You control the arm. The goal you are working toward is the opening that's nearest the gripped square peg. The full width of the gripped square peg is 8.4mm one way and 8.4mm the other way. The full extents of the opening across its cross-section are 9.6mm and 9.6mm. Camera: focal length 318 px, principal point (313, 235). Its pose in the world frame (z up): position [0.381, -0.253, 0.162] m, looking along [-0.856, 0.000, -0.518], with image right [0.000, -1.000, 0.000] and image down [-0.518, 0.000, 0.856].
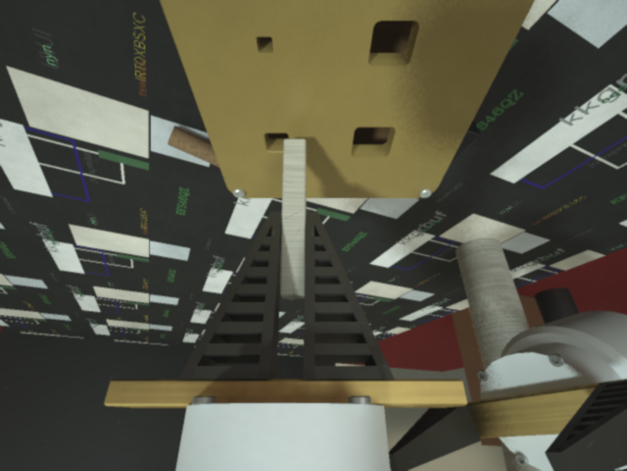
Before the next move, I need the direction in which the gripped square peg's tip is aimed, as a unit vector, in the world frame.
[0.22, 0.01, -0.98]

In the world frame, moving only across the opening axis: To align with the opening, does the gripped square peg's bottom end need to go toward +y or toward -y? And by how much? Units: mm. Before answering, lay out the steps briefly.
Move to the right ≈ -7.1 mm, along [-0.12, -0.99, 0.00]
Move further from the camera ≈ 5.3 mm, along [-0.99, 0.12, 0.00]
y: -7.1 × -0.99 + 5.3 × 0.12 = 7.7 mm
=> +y, 7.7 mm

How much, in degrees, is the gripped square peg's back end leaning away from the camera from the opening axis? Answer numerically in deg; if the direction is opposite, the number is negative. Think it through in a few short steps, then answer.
If it were straight, the gripped square peg would be seen about 43° from end-on
It's seen about 56° from end-on
Its back end leans 56 - 43 = 13° further from the camera, so its tip points nearer to the camera
=> 13

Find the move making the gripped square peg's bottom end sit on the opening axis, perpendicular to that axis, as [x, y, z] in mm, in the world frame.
[-4.3, 7.7, 0.0]

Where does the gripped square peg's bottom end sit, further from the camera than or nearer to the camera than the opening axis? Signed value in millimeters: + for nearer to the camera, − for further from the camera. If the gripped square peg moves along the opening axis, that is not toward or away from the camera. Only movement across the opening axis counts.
5.3

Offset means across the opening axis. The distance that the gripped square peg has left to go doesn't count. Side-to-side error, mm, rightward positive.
7.1 mm

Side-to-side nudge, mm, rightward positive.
-7.1 mm

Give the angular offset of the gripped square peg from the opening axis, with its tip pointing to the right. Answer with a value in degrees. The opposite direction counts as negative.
-2
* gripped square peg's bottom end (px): (295, 144)
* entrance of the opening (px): (277, 142)
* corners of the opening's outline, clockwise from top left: (264, 133), (288, 133), (289, 151), (267, 151)
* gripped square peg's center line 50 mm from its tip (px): (293, 270)
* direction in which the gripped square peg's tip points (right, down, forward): [-0.01, -0.95, 0.32]
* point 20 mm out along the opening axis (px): (274, 180)
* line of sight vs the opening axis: 43°
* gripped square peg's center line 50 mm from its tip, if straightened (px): (290, 259)
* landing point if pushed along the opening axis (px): (295, 134)
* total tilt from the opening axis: 13°
